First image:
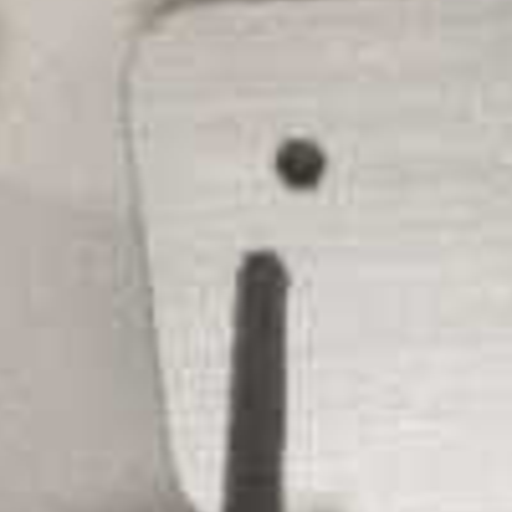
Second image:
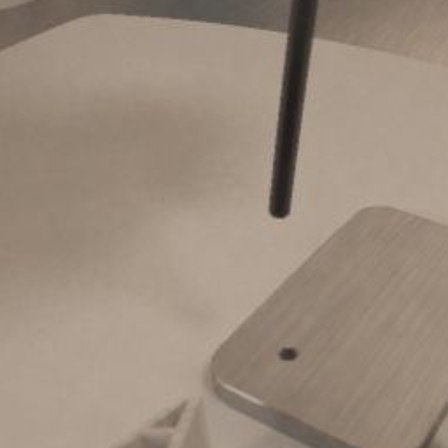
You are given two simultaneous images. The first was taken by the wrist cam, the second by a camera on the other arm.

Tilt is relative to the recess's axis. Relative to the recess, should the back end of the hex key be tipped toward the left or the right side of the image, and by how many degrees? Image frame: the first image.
Toward the left side, 5.9 degrees

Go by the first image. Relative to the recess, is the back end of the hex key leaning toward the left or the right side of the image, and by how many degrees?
Toward the right side, 5.9 degrees

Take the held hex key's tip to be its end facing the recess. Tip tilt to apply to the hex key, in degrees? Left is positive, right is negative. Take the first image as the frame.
-5.9°

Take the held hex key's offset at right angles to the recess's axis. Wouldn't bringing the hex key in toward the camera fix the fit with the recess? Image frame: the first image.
No

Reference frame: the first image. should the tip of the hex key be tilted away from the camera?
yes

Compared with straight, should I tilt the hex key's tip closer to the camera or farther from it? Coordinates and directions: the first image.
Farther from the camera.
